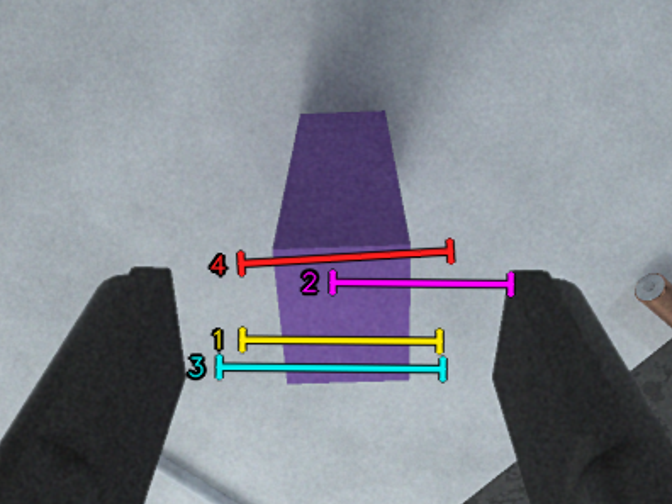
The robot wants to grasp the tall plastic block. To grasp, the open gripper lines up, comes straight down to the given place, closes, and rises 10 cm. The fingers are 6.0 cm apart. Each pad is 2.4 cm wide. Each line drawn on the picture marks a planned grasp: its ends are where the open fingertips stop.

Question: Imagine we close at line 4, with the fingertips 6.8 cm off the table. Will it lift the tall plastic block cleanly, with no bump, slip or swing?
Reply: Yes
